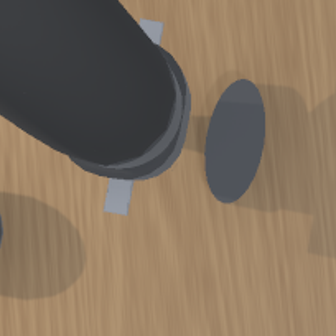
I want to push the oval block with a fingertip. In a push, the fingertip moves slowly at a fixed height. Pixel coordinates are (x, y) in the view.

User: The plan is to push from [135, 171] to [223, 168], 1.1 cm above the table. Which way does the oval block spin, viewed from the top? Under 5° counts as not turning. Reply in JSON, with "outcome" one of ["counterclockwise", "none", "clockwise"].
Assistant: {"outcome": "counterclockwise"}
